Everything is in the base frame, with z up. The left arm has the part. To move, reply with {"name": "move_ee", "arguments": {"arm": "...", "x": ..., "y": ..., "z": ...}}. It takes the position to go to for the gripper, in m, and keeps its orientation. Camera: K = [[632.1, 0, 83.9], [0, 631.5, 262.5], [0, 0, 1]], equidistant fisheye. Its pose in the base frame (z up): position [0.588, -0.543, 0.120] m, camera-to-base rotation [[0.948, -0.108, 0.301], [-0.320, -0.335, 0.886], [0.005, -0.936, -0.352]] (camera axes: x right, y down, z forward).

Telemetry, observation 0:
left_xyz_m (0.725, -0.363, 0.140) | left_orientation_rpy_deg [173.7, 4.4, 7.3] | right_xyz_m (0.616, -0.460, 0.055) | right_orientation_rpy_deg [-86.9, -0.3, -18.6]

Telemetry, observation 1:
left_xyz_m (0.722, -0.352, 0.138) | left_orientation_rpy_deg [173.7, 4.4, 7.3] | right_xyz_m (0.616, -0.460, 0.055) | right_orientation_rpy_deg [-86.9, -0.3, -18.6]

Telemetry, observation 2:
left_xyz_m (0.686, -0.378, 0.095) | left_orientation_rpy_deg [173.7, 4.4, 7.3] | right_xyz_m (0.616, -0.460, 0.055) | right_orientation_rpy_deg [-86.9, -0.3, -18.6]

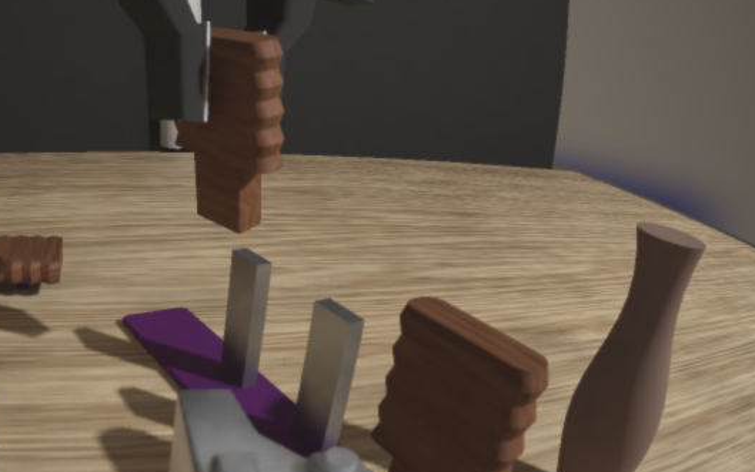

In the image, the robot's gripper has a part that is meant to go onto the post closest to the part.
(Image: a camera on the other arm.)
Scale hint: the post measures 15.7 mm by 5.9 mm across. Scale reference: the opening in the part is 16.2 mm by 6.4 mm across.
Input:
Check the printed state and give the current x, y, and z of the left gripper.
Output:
(0.686, -0.378, 0.095)

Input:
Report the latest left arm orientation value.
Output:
[173.7, 4.4, 7.3]

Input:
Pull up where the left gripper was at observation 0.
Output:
(0.725, -0.363, 0.140)
